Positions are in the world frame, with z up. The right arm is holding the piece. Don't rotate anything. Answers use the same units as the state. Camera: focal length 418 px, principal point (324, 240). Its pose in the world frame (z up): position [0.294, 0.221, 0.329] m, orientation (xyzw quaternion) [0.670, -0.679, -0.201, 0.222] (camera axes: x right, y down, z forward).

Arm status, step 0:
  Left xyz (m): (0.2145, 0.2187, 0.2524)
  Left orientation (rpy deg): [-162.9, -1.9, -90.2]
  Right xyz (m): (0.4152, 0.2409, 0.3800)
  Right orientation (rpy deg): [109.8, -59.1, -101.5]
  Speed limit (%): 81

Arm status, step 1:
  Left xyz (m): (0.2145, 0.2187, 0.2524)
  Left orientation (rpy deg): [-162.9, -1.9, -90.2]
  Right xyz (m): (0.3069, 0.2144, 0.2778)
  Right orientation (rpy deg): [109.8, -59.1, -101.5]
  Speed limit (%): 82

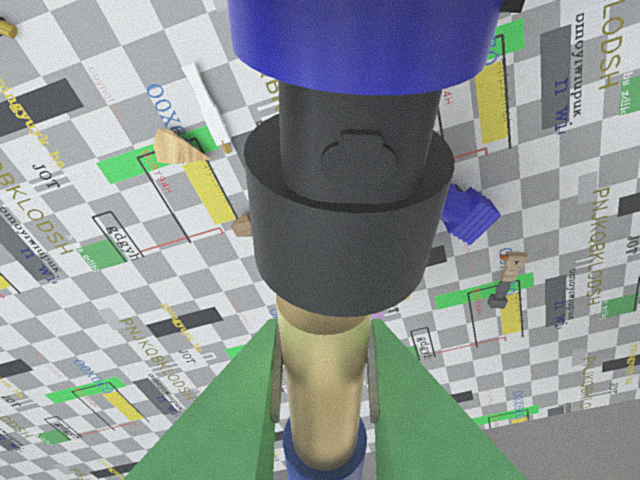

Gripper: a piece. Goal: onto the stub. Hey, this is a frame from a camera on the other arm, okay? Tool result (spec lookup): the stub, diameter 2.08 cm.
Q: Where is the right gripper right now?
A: (0.3069, 0.2144, 0.2778)

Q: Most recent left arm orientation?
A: [-162.9, -1.9, -90.2]
